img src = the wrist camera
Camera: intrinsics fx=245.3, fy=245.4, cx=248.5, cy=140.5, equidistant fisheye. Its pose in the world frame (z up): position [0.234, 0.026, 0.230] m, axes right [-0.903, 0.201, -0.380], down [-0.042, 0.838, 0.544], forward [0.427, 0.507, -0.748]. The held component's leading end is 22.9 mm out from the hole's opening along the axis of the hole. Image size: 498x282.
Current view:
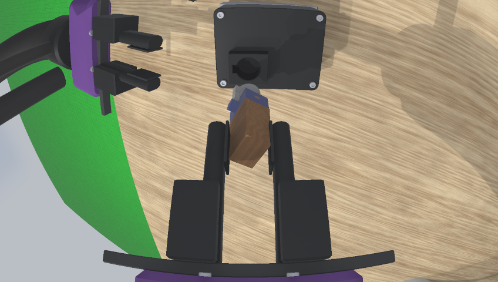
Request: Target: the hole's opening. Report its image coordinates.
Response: (248, 69)
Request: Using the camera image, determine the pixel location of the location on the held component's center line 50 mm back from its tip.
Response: (249, 139)
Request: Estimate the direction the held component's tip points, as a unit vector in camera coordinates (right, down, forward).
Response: [-0.01, -0.64, 0.77]
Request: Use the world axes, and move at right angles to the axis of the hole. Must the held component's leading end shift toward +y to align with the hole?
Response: no
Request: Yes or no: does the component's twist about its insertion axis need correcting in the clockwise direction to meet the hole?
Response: No
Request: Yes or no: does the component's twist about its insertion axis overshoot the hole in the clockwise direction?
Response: Yes
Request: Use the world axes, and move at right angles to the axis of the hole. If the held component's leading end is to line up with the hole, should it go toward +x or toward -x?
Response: -x
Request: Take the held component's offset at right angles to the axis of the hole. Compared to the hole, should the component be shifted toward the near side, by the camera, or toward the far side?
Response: Toward the near side, 9.8 mm.
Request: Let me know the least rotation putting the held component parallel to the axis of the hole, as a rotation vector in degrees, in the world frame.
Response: [4, 1, 1]
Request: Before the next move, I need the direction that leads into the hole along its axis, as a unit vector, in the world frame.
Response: [0.35, -0.08, -0.93]
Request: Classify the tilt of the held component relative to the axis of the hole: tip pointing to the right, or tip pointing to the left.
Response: left
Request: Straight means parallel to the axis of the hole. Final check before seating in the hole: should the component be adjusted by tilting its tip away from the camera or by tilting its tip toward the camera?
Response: It should be adjusted by tilting its tip 4° away from the camera.
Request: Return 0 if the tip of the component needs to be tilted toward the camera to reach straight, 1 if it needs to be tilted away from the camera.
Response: 1
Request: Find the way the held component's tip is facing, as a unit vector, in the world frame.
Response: [0.36, -0.15, -0.92]
